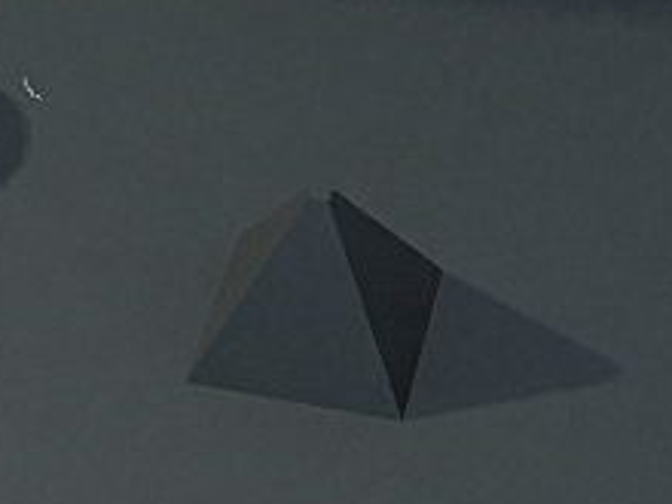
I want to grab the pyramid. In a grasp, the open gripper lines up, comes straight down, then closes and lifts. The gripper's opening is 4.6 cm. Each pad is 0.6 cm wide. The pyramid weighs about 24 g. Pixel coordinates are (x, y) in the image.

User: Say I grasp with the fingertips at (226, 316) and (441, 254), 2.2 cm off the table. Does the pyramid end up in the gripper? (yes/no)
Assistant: no
